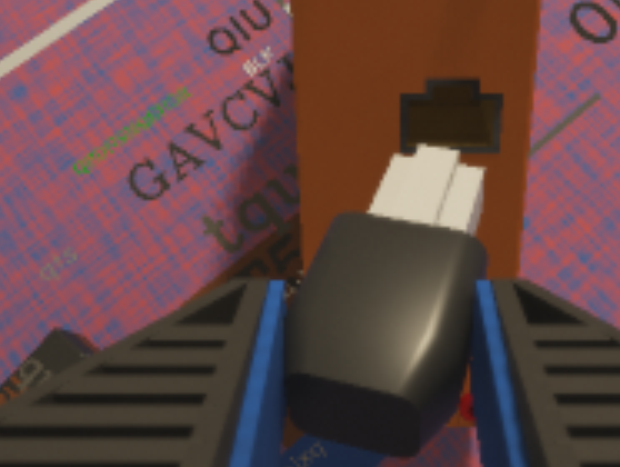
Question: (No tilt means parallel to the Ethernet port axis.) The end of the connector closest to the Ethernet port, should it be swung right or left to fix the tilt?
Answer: It should be swung left.

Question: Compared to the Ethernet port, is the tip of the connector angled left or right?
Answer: Right.

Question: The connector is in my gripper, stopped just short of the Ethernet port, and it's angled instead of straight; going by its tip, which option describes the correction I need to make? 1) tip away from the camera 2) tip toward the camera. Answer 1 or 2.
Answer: 1

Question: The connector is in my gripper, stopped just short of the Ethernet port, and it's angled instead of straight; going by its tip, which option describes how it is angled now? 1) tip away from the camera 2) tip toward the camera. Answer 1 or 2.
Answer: 2

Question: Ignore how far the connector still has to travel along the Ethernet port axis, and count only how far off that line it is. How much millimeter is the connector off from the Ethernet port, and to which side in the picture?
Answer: 2.9 mm to the left

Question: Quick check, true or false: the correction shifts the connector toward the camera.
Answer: True

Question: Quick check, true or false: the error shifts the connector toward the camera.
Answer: False

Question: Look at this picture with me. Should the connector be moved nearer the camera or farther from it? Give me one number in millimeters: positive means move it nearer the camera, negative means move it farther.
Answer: +2.9 mm
